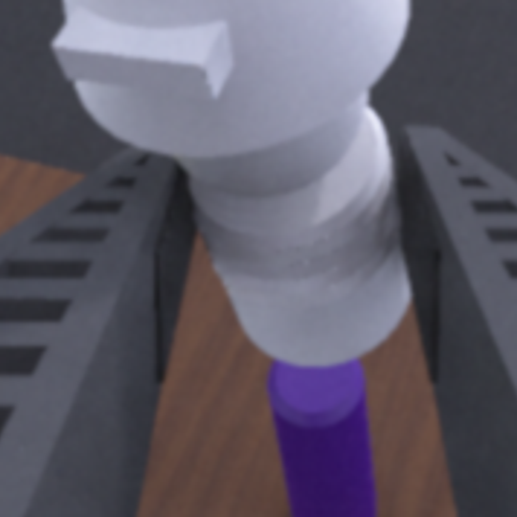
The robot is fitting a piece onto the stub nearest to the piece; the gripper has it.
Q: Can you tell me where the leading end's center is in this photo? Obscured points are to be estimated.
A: (323, 282)

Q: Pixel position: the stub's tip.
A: (314, 375)

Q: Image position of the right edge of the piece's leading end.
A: (411, 263)

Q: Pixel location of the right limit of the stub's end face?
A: (353, 369)

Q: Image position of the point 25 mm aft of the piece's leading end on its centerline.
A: (286, 166)

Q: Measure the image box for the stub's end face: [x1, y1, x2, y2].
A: [275, 340, 353, 412]

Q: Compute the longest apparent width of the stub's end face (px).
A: 78 px

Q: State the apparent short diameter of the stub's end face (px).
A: 71 px

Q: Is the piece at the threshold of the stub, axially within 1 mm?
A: No

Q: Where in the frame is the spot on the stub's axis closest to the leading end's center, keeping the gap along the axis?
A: (297, 254)

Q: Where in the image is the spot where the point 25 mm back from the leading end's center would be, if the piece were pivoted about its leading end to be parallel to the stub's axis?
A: (307, 156)

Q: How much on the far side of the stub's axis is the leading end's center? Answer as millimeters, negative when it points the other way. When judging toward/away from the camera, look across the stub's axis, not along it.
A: -5

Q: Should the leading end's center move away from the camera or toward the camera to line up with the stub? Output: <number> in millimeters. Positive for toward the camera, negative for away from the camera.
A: -5

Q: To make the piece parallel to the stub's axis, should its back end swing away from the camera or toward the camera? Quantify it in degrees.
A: Away, 2°

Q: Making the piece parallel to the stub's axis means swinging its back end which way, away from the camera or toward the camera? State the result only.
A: Away

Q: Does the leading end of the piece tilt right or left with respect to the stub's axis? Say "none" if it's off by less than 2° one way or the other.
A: Right

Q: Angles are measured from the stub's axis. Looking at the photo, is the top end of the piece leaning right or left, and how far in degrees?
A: Left, 6°
